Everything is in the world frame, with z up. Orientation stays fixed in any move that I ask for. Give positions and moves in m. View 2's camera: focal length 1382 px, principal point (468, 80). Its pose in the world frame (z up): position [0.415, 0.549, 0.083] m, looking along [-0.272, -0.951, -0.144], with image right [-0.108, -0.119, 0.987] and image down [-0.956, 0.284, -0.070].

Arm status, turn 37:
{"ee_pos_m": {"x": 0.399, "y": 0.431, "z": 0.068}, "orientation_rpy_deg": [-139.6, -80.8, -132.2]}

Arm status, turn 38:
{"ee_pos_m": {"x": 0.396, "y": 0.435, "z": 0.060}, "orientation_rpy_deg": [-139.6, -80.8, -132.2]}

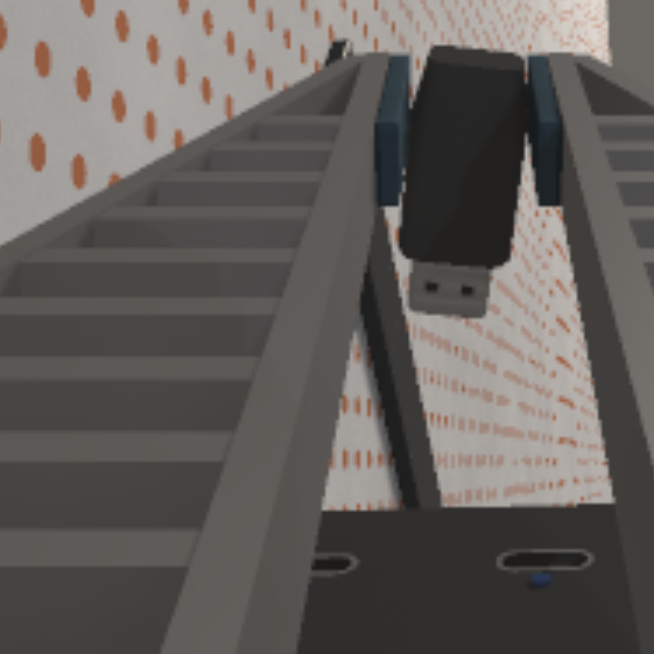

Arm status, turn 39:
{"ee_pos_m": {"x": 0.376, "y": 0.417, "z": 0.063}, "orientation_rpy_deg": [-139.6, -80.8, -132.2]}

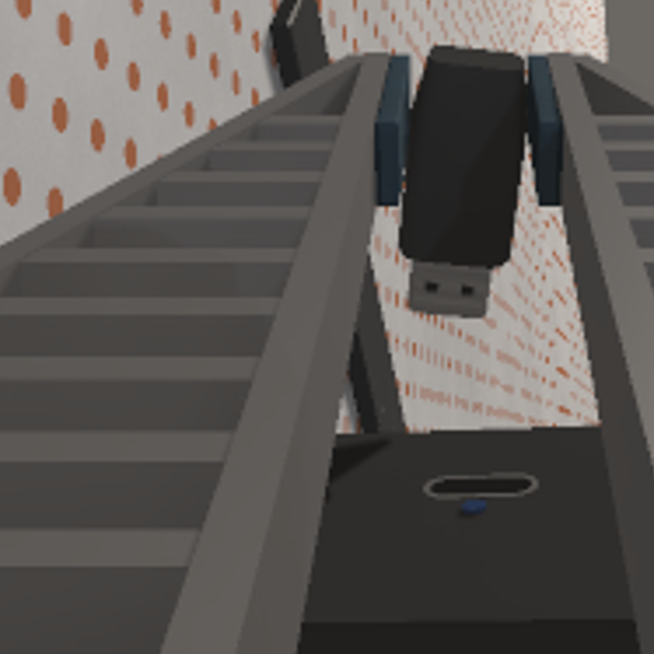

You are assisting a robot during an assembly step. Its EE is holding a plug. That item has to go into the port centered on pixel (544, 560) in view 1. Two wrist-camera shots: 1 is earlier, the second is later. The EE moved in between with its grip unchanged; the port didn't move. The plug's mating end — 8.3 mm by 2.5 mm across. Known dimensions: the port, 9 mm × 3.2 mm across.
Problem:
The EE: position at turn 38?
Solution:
{"x": 0.396, "y": 0.435, "z": 0.060}
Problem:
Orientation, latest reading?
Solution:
[-139.6, -80.8, -132.2]
